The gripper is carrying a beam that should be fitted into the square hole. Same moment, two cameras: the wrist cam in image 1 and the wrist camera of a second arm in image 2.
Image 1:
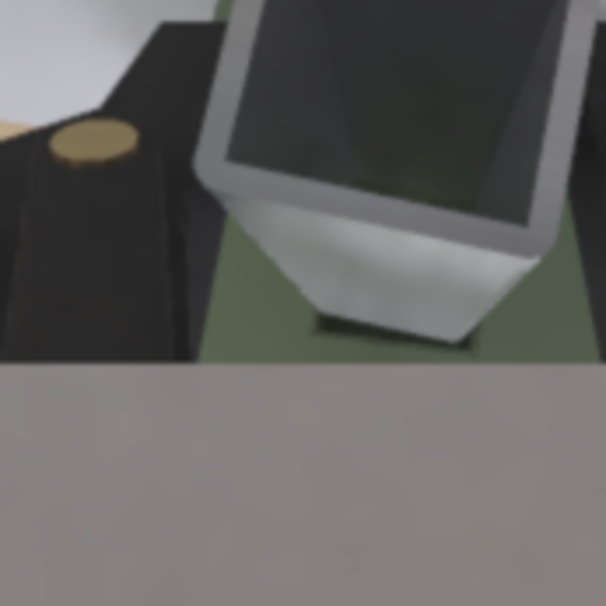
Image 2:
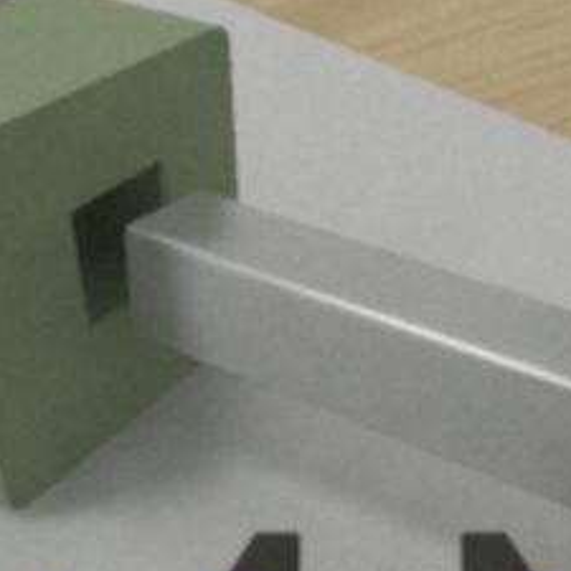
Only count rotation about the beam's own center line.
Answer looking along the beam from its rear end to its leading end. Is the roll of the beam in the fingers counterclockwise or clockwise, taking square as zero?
Clockwise
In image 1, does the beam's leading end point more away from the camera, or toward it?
Away
